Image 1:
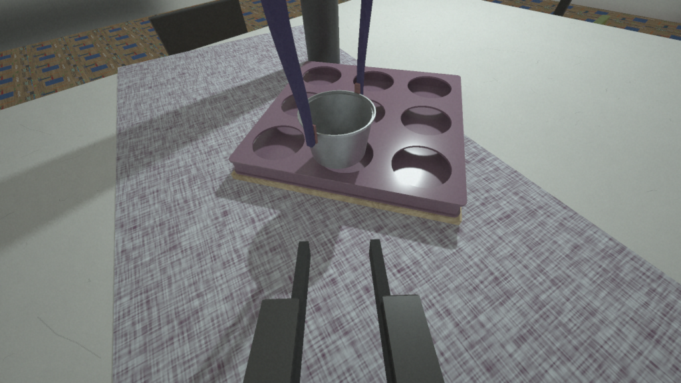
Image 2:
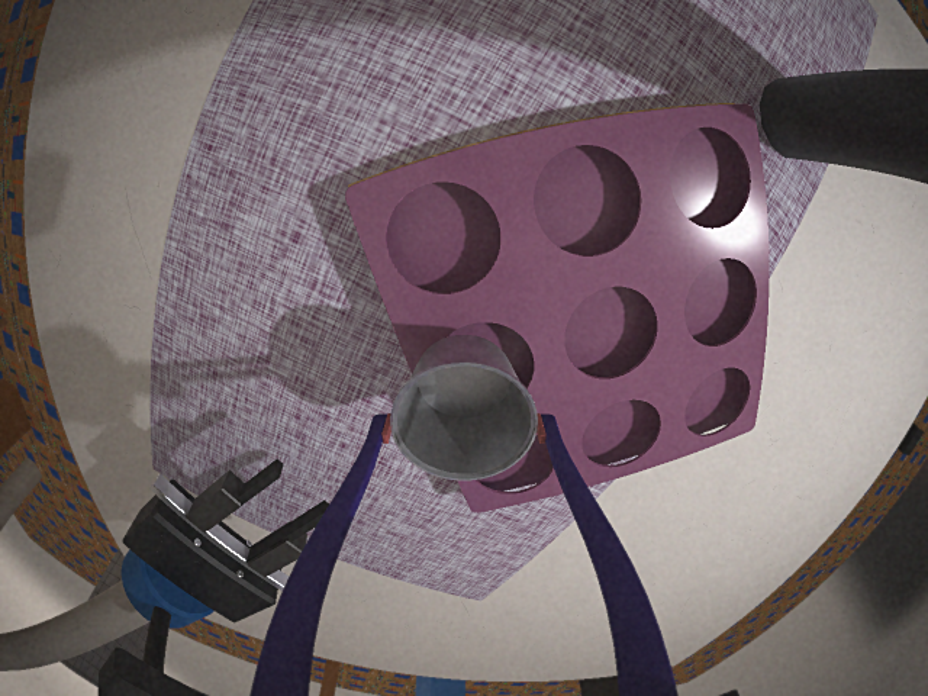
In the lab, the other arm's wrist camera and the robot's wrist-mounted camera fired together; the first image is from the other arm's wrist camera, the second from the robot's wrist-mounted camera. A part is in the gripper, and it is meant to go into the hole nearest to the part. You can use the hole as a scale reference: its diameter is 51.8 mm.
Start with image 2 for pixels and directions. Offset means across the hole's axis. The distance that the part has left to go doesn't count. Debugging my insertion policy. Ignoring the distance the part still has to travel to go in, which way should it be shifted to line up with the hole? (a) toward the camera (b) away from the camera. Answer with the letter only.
b

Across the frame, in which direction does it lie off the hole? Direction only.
left

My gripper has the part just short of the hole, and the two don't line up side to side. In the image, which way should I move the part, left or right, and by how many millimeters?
Right, 10.0 mm

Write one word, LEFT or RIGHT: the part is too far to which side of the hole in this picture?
LEFT
